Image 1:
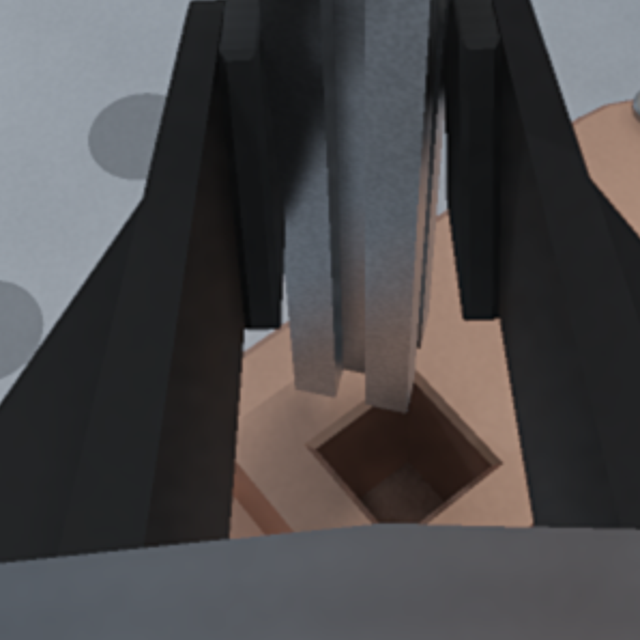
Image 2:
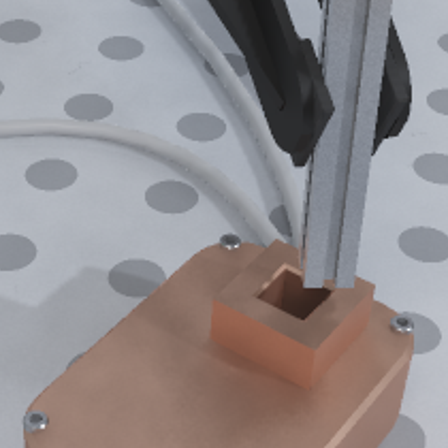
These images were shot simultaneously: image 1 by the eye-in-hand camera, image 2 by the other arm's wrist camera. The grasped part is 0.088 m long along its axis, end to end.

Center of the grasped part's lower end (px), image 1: [362, 350]
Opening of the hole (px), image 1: [403, 453]
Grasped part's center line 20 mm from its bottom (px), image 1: [362, 237]
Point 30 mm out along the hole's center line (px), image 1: [407, 287]
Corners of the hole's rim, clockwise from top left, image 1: [315, 445], [410, 374], [492, 462], [395, 539]
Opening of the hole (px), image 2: [294, 291]
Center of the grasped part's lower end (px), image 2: [325, 272]
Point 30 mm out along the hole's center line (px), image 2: [309, 178]
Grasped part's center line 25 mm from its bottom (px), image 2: [337, 171]
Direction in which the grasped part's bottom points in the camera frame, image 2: [0.00, 0.77, 0.63]
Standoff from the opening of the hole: 9.7 mm
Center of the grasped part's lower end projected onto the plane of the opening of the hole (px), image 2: [320, 306]
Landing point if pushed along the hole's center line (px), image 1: [364, 399]

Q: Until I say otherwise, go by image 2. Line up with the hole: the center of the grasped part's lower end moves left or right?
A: Left

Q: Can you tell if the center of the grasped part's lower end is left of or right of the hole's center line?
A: Right

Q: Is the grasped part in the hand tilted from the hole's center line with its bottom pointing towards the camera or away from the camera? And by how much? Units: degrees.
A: 1.9° towards

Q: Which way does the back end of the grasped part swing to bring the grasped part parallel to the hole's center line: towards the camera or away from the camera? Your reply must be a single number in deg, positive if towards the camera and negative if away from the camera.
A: 1.9

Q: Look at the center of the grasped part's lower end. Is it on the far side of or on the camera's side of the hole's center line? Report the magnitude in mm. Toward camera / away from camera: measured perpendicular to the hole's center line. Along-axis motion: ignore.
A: 3.5 mm to the camera's side

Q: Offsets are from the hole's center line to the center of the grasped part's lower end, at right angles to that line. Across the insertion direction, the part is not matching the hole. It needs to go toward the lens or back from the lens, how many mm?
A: Back from the lens, 3.5 mm.

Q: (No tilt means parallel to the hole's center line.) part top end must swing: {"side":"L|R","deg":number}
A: {"side":"R","deg":1.5}

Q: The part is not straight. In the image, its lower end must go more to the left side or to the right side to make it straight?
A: left

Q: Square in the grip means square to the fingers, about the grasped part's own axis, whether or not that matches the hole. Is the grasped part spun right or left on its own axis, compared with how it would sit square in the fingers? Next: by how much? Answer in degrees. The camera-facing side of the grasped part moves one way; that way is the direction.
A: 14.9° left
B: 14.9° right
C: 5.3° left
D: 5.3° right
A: A

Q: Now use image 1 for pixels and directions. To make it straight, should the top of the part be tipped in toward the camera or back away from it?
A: It should be tipped 2.3 degrees back away from the camera.

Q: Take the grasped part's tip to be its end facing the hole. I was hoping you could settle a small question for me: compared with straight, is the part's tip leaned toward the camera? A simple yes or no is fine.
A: No

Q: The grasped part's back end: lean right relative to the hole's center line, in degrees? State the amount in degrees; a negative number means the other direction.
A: 0.6
